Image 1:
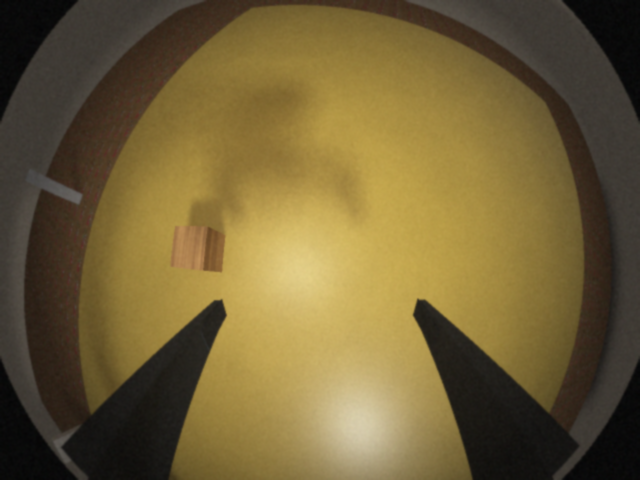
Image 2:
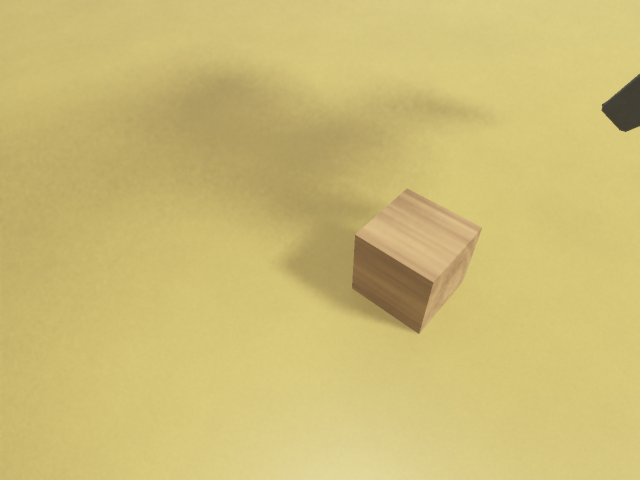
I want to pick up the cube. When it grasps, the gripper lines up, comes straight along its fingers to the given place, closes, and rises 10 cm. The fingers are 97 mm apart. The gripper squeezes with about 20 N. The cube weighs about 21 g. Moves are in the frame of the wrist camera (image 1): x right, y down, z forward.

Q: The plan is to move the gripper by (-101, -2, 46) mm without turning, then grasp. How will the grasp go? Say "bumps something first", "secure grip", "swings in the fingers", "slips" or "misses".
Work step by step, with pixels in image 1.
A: Open fingertips: (150, 276) and (246, 284)
Their height above the table: 23 mm
Way in: clear.
Between the pads: nothing. They close 4 mm to the side of it.
Answer: misses

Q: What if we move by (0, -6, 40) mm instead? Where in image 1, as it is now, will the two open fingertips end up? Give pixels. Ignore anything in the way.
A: (248, 281) and (391, 281)

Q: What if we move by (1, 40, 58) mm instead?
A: (260, 332) and (381, 331)

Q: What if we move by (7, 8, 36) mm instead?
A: (257, 304) and (401, 302)

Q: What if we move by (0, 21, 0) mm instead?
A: (229, 342) and (410, 342)
